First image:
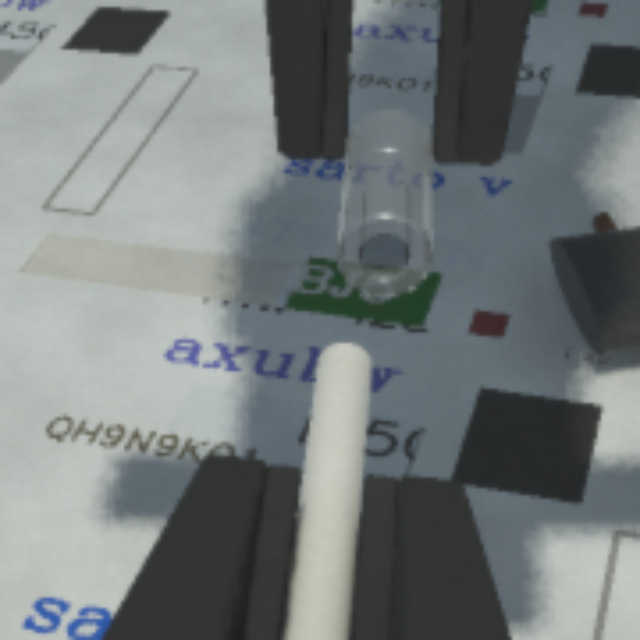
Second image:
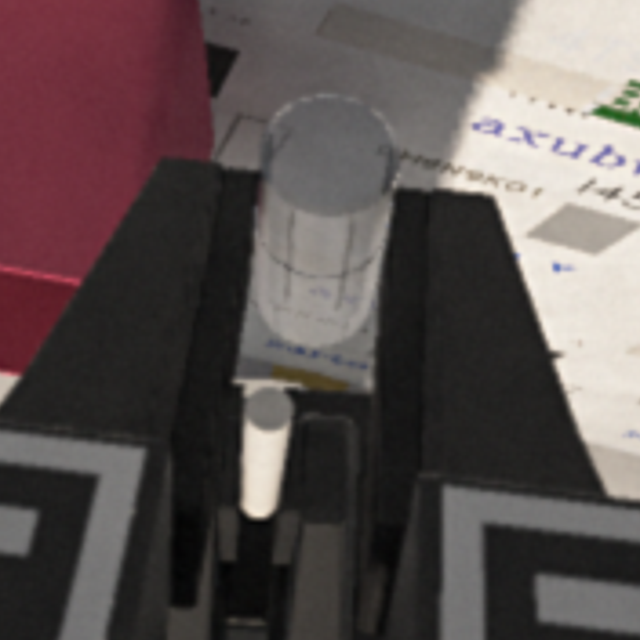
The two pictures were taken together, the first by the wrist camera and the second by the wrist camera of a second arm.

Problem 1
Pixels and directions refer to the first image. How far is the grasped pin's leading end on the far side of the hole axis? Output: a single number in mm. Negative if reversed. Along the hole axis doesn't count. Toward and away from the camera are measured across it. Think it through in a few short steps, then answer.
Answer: The first image: tip at (345, 364), hole at (384, 258)
The second image: tip at (269, 409), hole at (313, 294)
Let g be the gap along the axis, d the offset away from the first image's camera, and s the offset to the right in the first image
s ≈ -2.9 mm
In the first image it looks 8.7 mm out along the axis: 0.51 g + 0.86 d + 0.02 s = 8.7
In the second image it looks 11.2 mm out along the axis: 0.39 g - 0.92 d - 0.01 s = 11.2
Solving: g = 22.0 mm, d = -2.8 mm
Final answer: -2.8
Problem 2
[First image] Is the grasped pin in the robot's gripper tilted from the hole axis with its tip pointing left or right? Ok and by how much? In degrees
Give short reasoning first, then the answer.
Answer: Tip at (345, 364)
20 mm back along its center line: (326, 532)
If it were straight, that would be at (332, 527)
The difference has a component of 5.8 px left
At about 14.24 px/mm, that's 5.8 / 14.24 = 0.4 mm
Its tail end leans asin(0.4 / 20) = 1° that way, so its tip points right
Final answer: Right, 1°
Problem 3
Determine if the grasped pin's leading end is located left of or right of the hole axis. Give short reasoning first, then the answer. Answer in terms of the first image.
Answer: Tip at (345, 364), hole at (384, 258)
Gap along the axis ≈ 22.0 mm
Pushed straight in, it lands at (355, 231)
Its miss has a component of 31.1 px left
Scale that way ≈ 10.53 px/mm
Offset = 31.1 / 10.53 = 3.0 mm
Final answer: Left
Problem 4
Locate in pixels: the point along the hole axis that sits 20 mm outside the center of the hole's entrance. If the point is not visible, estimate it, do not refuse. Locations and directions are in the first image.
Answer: (379, 379)
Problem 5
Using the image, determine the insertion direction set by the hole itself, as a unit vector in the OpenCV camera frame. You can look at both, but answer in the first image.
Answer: [0.08, -0.63, 0.77]
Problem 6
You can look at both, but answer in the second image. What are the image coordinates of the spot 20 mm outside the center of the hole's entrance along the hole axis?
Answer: (304, 378)
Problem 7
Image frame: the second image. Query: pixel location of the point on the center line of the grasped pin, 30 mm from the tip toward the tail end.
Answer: (260, 486)
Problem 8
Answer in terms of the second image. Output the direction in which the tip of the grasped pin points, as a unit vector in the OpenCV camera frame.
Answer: [0.04, -0.47, -0.88]
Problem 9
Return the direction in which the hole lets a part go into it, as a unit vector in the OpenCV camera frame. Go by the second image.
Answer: [0.02, -0.49, -0.87]
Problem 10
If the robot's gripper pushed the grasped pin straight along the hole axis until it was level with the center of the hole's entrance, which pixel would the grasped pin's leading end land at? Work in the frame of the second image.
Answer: (273, 321)
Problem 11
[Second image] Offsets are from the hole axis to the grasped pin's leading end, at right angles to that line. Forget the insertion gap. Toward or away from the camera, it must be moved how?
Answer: Away from the camera
